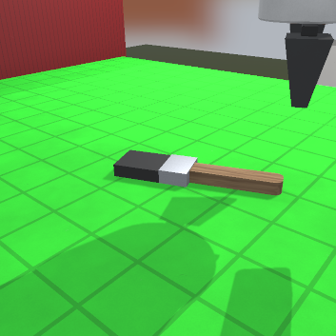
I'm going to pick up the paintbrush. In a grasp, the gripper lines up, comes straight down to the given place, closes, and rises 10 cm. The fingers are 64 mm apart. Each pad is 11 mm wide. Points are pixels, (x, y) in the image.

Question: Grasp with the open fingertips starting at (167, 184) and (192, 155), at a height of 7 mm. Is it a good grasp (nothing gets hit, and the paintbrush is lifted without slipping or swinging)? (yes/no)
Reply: yes
